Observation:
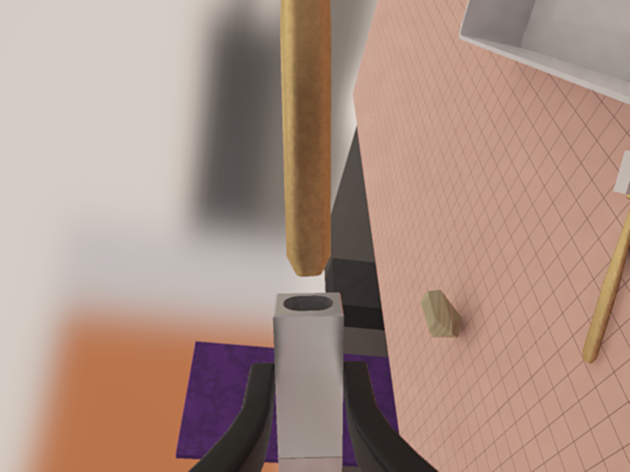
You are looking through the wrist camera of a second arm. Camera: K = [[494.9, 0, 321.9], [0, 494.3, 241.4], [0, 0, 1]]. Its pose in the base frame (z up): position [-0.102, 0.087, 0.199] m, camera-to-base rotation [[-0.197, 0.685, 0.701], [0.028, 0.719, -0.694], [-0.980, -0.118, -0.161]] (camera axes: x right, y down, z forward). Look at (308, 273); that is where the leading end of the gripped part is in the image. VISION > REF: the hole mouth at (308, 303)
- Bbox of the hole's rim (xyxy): [283, 295, 333, 311]
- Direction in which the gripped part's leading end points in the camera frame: [0.00, 0.94, 0.33]
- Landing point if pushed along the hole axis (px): (309, 312)
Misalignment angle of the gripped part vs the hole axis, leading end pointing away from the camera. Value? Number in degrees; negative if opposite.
1
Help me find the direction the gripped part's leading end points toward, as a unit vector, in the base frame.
[0.88, 0.45, -0.17]
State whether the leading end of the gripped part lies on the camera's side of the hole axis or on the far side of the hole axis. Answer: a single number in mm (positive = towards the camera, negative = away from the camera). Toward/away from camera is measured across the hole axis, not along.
4.4
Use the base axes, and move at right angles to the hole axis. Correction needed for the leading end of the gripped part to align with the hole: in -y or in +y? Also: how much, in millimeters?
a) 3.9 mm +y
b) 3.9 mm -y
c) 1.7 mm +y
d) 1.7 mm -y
b
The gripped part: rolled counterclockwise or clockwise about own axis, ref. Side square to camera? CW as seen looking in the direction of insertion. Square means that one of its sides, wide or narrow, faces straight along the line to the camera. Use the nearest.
Counterclockwise
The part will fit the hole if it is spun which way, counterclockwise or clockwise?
clockwise
